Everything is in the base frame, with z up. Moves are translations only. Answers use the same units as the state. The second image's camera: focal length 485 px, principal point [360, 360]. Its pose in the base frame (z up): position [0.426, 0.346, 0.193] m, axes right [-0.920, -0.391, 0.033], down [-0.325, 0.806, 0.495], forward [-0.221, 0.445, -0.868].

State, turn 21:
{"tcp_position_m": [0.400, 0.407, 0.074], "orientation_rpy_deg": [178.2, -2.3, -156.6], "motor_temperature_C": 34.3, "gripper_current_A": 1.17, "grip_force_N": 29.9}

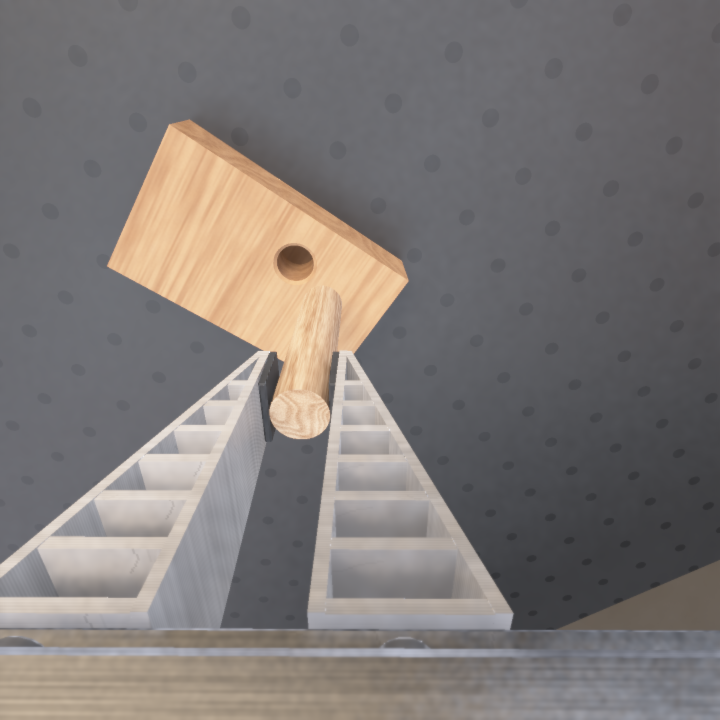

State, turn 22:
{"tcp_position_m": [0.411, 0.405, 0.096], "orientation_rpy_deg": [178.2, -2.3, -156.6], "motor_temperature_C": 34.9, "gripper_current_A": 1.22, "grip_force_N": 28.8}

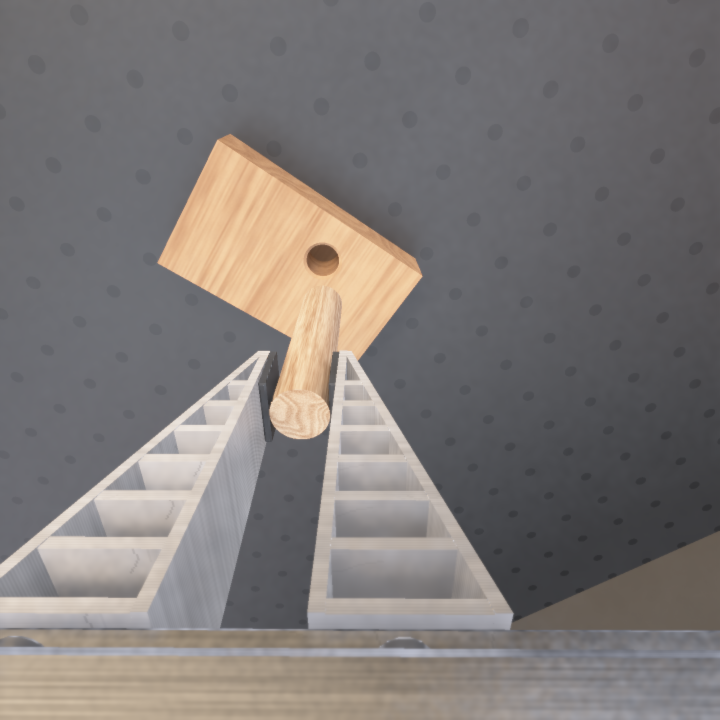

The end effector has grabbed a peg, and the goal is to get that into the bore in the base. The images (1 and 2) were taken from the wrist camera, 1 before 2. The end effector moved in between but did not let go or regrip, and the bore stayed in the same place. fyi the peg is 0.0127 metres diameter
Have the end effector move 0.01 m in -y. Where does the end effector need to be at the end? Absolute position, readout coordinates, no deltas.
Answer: [0.411, 0.395, 0.096]
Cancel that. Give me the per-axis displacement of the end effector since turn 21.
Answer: [0.011, -0.002, 0.022]
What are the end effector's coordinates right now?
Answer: [0.411, 0.405, 0.096]
